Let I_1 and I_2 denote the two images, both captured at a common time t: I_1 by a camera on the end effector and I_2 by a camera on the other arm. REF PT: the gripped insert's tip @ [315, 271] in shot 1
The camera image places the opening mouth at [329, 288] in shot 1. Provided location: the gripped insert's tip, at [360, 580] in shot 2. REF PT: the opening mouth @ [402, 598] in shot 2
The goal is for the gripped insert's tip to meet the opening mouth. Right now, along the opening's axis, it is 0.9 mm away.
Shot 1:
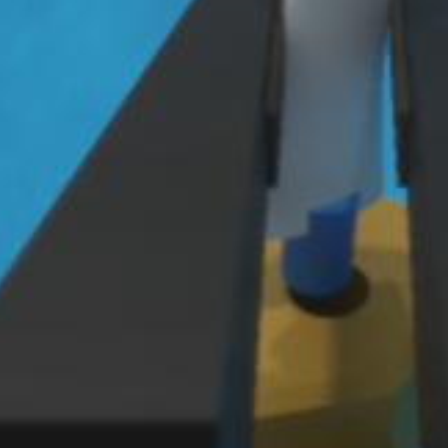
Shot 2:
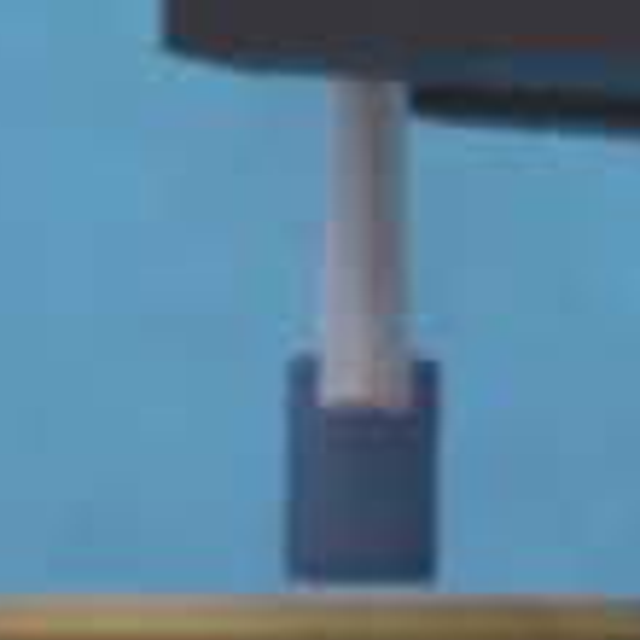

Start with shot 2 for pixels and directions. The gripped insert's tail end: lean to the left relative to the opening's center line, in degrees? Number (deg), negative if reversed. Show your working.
Tip at [360, 580]
20 mm back along its center line: [367, 203]
If it were straight, that would be at [360, 199]
The difference has a component of 6.6 px to the right
At about 18.93 px/mm, that's 6.6 / 18.93 = 0.3 mm
Its tail end leans asin(0.3 / 20) = 1° that way, so its tip points to the left
=> -1
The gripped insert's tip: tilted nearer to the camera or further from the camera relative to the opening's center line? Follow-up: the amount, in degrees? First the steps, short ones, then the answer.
Tip at [360, 580]
20 mm back along its center line: [367, 203]
If it were straight, that would be at [360, 199]
The difference has a component of 3.5 px further from the camera
At about 2.85 px/mm, that's 3.5 / 2.85 = 1.2 mm
Its tail end leans asin(1.2 / 20) = 3° that way, so its tip points nearer to the camera
=> Nearer, 3°
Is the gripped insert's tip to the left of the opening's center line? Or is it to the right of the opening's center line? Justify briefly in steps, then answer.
Tip at [360, 580], opening at [402, 598]
Gap along the axis ≈ 0.9 mm
Pushed straight in, it lands at [360, 598]
Its miss has a component of 42.0 px to the left
Scale that way ≈ 19.2 px/mm
Offset = 42.0 / 19.2 = 2.2 mm
=> Left
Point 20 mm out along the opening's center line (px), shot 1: [331, 142]
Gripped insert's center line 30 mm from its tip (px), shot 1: [336, 43]
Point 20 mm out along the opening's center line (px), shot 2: [402, 218]
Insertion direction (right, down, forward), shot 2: [0.00, 1.00, -0.08]
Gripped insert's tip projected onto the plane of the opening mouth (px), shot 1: [315, 277]
